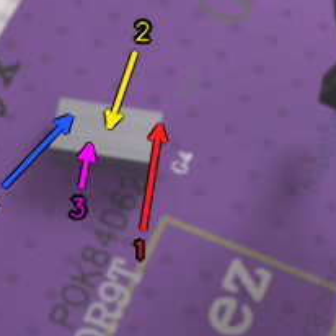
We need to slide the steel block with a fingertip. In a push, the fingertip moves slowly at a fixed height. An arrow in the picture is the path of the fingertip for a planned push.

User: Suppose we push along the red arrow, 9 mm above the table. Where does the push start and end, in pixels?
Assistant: From (143, 228) to (159, 126)

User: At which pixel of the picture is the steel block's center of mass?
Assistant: (105, 139)

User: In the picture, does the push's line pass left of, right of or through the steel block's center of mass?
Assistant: Right of it

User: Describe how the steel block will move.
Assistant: It slides, and turns counterclockwise by about 50° (seen from above).
